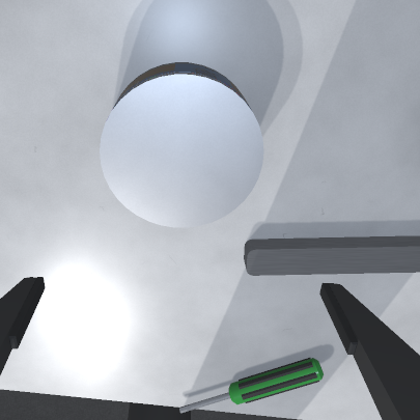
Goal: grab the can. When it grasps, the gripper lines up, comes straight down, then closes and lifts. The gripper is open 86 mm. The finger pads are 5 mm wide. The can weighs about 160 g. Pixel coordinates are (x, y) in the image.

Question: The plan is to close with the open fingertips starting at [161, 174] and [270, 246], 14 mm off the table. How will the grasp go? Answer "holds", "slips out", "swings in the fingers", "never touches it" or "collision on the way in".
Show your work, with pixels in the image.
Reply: Way in: a finger hits the can at [161, 187].
Answer: collision on the way in
